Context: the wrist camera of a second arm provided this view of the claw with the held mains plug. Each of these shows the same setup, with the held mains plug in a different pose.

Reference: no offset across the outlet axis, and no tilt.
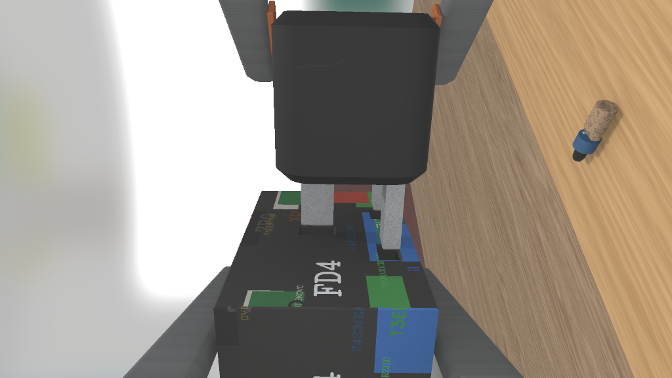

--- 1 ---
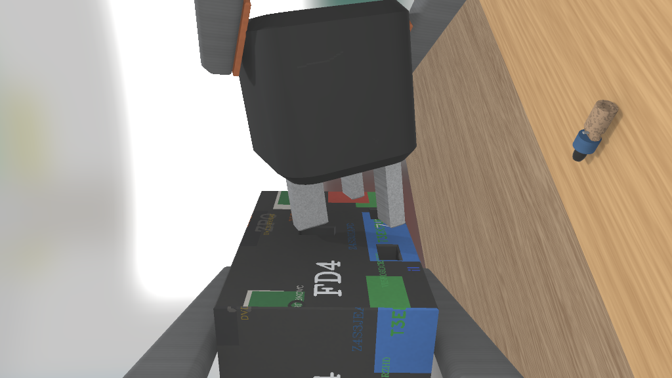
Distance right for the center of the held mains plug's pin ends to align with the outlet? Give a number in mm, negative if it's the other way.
2.3
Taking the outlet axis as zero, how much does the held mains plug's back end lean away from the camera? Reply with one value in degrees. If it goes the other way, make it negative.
0
